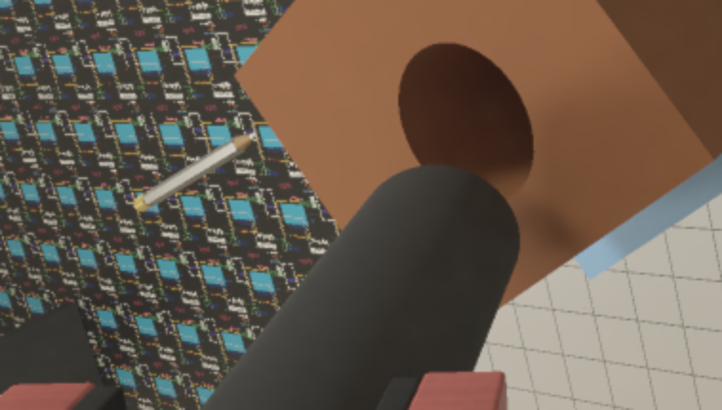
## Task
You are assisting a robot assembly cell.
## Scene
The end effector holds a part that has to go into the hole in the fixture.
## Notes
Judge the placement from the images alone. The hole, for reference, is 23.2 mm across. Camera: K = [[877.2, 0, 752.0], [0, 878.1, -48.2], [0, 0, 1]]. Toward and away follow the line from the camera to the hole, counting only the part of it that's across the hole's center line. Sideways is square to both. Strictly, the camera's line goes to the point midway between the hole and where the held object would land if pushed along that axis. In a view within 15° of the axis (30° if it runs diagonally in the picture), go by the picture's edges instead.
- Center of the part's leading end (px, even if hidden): (443, 231)
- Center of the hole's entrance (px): (463, 125)
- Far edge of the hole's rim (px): (415, 157)
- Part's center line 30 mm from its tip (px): (350, 391)
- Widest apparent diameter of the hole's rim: 173 px
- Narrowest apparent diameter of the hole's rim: 121 px
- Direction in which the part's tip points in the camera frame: [-0.04, -0.21, 0.98]
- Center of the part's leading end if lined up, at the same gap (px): (430, 143)
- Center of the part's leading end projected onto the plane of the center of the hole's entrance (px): (475, 209)
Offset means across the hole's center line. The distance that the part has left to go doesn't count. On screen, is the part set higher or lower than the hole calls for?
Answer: lower
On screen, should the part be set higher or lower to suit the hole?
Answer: higher
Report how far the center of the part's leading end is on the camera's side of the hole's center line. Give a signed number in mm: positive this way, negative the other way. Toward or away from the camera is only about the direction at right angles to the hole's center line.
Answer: -7
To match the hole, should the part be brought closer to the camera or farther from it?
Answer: Closer
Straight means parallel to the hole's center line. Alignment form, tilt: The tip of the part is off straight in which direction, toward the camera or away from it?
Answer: The tip is off straight by 23° away from the camera.
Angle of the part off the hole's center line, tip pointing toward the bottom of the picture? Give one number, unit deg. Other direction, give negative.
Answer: -14
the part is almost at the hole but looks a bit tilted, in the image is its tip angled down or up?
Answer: its tip is angled up.
